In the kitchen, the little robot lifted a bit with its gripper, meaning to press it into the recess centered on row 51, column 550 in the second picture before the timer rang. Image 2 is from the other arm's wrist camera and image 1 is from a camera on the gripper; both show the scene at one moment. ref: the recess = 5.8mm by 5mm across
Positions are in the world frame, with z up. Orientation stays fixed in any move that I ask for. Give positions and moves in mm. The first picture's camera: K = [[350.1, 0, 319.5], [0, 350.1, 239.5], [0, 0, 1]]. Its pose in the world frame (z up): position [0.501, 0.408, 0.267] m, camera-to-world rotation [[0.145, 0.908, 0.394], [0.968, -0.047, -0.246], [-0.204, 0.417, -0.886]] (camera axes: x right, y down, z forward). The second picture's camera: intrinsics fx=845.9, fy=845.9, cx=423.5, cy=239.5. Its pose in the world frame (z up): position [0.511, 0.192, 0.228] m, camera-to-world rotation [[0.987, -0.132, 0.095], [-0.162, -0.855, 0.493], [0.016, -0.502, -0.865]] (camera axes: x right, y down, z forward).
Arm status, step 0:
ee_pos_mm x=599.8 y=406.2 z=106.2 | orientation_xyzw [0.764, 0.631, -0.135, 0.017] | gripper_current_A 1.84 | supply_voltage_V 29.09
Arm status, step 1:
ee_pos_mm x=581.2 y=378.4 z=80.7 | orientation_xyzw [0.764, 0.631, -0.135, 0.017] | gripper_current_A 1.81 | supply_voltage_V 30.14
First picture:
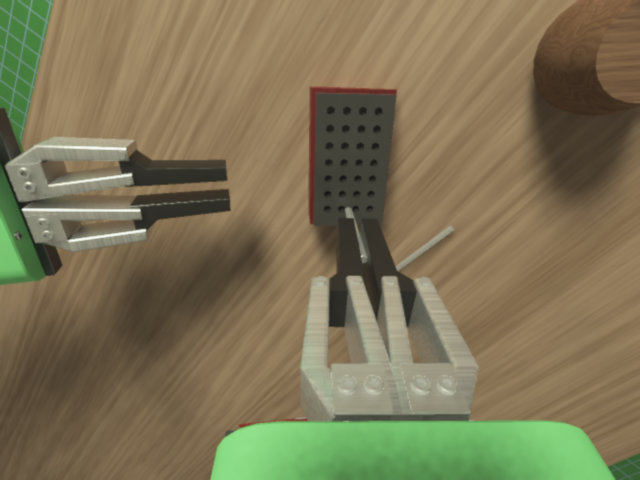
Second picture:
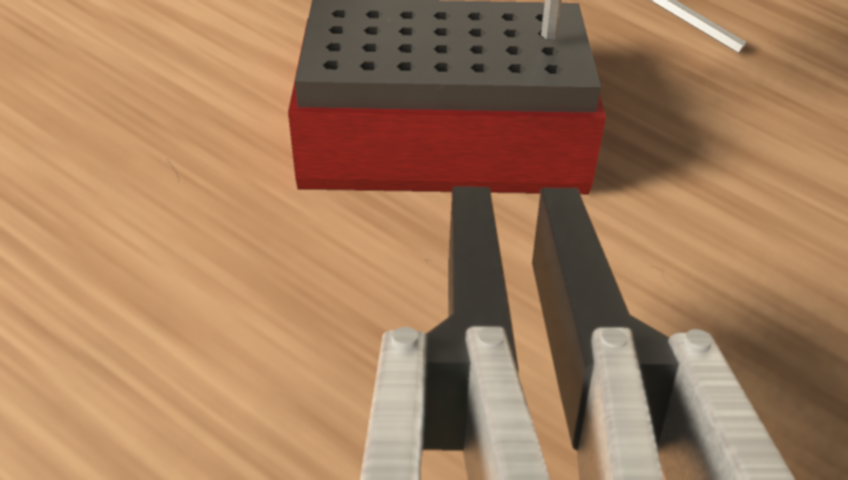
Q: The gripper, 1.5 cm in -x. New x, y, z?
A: x=566.2 y=378.4 z=80.7
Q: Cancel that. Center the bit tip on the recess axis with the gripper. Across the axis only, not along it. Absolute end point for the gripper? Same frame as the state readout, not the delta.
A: x=580.5 y=374.2 z=81.9
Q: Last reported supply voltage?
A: 30.14 V
